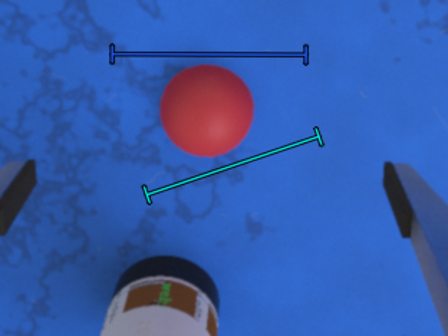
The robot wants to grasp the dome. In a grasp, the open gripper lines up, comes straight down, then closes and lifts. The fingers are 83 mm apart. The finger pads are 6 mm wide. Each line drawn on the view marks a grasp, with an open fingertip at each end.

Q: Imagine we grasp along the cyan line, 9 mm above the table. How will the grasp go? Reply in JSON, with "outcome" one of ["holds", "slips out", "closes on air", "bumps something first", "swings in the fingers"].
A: {"outcome": "closes on air"}
